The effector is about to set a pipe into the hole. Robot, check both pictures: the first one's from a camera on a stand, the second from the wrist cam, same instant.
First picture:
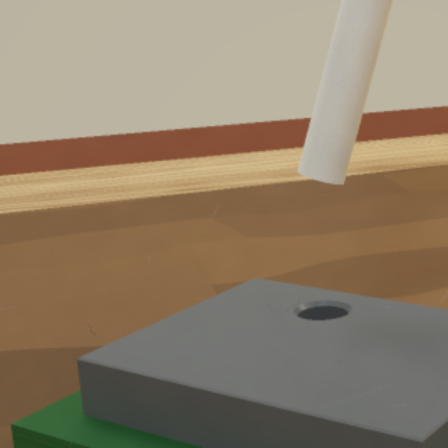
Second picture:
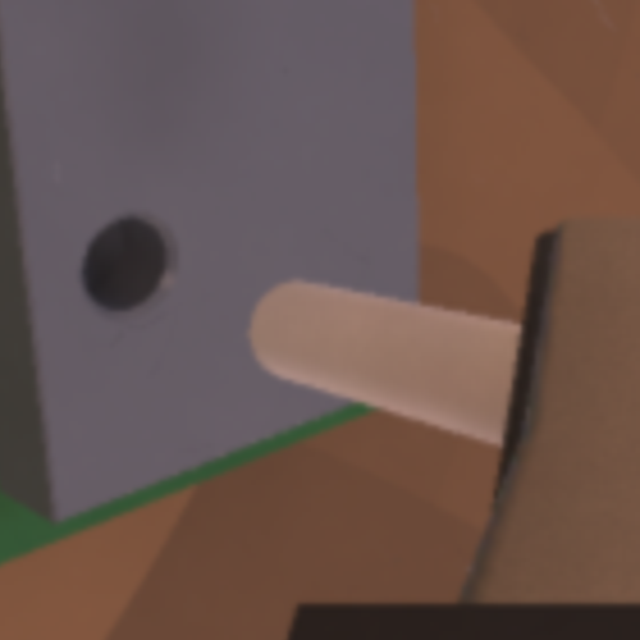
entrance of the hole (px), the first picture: (322, 310)
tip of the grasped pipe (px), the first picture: (320, 177)
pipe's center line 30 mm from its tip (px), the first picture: (356, 42)
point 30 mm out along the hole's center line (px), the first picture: (316, 180)
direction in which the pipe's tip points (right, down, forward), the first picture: [-0.26, 0.94, 0.20]
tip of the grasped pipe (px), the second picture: (295, 330)
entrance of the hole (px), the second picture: (131, 266)
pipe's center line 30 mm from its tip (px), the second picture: (440, 367)
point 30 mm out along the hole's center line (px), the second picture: (295, 334)
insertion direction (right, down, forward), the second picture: [-0.78, -0.26, 0.57]
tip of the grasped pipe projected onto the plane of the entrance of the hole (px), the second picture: (127, 260)
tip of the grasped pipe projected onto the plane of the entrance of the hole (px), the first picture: (326, 310)
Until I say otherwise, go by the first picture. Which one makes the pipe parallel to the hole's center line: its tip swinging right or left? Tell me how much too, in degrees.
right, 17 degrees
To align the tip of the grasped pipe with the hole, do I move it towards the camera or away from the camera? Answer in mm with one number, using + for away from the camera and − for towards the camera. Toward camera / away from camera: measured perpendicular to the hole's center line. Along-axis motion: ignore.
0.2
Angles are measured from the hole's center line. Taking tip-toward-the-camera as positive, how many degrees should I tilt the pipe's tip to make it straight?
-3 degrees
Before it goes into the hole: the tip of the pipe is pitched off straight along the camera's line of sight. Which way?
Toward the lens
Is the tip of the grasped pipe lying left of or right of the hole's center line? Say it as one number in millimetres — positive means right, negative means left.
1.0
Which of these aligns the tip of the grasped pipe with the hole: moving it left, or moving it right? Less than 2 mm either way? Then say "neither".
neither
